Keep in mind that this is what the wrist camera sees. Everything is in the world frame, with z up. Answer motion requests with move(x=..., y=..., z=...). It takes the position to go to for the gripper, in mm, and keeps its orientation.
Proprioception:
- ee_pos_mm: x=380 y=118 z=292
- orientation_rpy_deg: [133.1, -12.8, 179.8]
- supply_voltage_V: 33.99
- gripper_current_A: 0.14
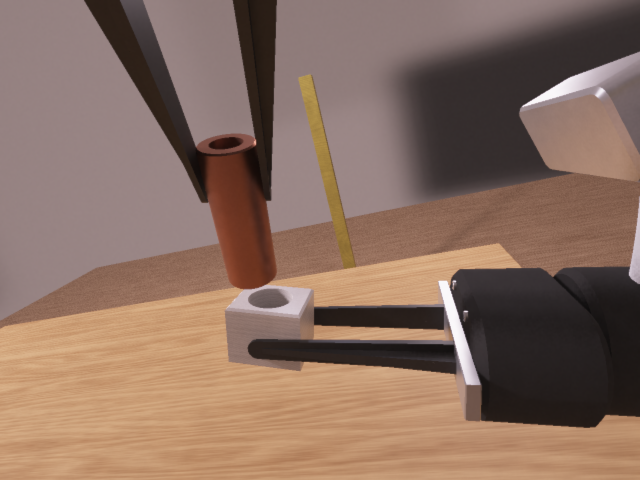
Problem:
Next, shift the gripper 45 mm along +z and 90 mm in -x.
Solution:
move(x=290, y=118, z=337)
